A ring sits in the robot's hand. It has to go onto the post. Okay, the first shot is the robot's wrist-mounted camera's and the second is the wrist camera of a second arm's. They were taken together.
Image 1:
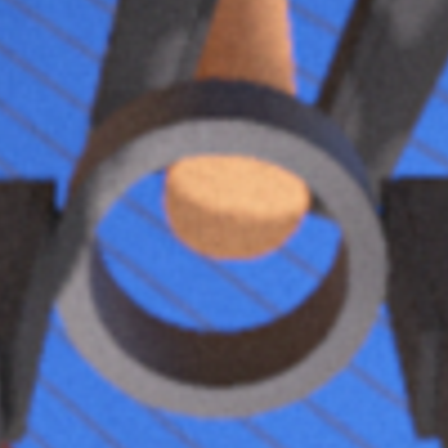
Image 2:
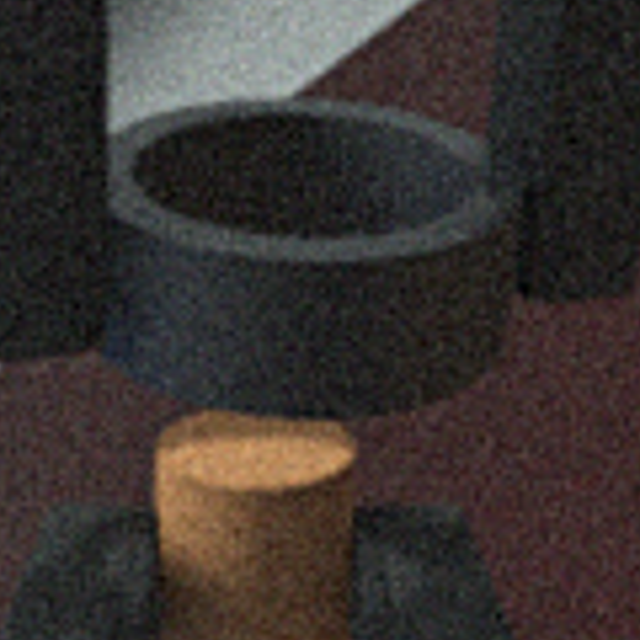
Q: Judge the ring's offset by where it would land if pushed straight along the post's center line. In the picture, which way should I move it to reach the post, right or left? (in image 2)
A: left
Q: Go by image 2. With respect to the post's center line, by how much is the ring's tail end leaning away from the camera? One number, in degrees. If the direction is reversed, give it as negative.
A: -6.1
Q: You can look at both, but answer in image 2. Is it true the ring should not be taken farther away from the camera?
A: No
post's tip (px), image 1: [235, 200]
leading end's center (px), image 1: [218, 223]
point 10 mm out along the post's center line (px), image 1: [236, 249]
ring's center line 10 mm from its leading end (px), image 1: [219, 267]
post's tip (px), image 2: [255, 445]
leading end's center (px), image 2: [296, 319]
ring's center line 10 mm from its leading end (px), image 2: [302, 196]
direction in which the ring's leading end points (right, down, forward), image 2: [-0.03, 0.87, 0.50]
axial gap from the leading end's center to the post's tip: 0.012 m
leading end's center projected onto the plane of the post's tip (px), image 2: [295, 465]
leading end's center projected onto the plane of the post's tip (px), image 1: [218, 164]
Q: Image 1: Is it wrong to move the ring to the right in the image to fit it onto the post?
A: No
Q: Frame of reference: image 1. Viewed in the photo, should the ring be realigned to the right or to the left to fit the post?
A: Right
